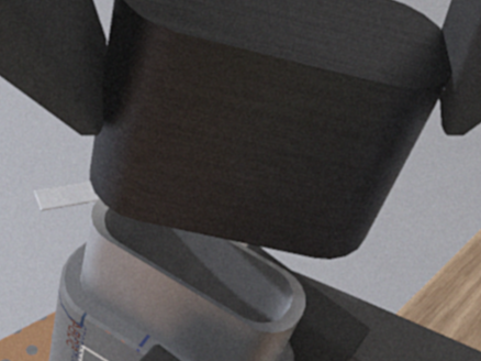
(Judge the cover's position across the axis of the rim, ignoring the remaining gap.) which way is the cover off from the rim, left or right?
right
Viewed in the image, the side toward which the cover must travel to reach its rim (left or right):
Left
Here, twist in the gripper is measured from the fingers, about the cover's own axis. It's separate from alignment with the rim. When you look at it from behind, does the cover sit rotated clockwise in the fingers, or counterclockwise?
clockwise
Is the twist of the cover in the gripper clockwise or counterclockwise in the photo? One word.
clockwise
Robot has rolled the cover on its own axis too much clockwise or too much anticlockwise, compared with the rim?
anticlockwise
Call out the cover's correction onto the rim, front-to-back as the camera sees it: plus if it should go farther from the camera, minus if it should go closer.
-4.5 mm
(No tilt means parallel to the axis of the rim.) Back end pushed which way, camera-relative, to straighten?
Toward the camera.
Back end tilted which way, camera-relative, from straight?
Away from the camera.
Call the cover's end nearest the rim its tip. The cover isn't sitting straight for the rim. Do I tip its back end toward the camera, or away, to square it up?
Toward
